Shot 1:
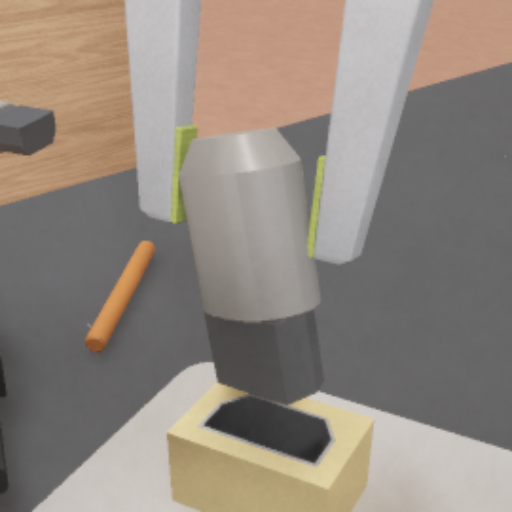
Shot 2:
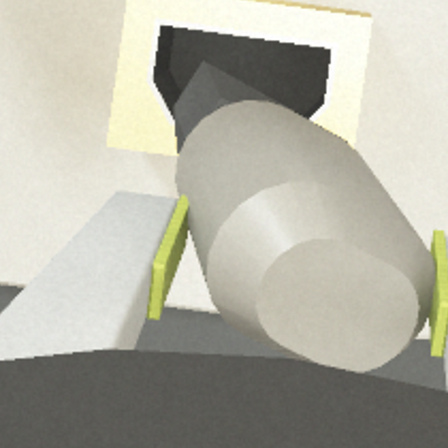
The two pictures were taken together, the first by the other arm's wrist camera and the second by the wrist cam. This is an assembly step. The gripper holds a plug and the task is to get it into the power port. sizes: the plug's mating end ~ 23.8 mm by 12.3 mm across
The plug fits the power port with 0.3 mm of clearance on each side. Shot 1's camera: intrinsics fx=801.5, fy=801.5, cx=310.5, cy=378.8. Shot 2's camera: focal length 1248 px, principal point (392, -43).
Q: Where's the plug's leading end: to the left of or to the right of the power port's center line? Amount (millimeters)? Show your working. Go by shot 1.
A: Leading end at (275, 384), power port at (272, 425)
Gap along the axis ≈ 4.6 mm
Pushed straight in, it lands at (274, 402)
Its miss has a component of 1.7 px right
Scale that way ≈ 4.94 px/mm
Offset = 1.7 / 4.94 = 0.3 mm
Answer: Right, 0.3 mm
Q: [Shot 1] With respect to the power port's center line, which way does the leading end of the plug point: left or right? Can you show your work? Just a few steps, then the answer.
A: Leading end at (275, 384)
30 mm back along its center line: (250, 238)
If it were straight, that would be at (277, 250)
The difference has a component of 28.0 px left
At about 5.39 px/mm, that's 28.0 / 5.39 = 5.2 mm
Its tail end leans asin(5.2 / 30) = 10° that way, so its leading end points right
Answer: Right
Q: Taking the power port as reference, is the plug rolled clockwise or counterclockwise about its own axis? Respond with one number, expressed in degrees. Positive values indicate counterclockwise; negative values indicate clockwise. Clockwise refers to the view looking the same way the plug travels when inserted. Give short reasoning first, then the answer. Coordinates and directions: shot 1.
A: Across its leading end, its midline runs from (250, 394) to (298, 374)
Matched to the power port, that would run from (260, 396) to (288, 373)
So it's rolled about 24° clockwise
Answer: -24
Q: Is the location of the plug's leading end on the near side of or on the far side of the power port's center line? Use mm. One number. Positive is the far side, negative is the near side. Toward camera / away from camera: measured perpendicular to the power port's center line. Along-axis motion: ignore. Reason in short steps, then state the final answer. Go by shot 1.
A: Leading end at (275, 384), power port at (272, 425)
Gap along the axis ≈ 4.6 mm
Pushed straight in, it lands at (274, 402)
Its miss has a component of 23.1 px to the far side
Scale that way ≈ 3.06 px/mm
Offset = 23.1 / 3.06 = 7.5 mm
Answer: 7.5
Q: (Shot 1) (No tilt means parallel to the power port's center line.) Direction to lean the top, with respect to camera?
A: Toward the camera.
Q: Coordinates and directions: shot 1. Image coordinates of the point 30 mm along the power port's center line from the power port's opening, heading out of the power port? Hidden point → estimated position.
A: (274, 293)
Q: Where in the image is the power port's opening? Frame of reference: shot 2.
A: (239, 82)
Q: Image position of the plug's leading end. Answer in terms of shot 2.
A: (251, 138)
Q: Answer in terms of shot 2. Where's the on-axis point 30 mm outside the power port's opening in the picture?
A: (217, 107)
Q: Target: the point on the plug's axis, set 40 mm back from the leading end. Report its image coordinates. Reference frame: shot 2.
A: (318, 266)
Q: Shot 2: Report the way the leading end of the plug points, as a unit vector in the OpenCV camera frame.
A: [-0.28, -0.21, 0.94]
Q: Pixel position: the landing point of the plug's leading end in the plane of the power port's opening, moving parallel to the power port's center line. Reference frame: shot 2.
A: (254, 133)
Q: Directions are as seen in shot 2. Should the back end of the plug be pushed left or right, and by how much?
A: Left, 15°
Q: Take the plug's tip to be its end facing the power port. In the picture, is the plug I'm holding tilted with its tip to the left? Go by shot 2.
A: Yes
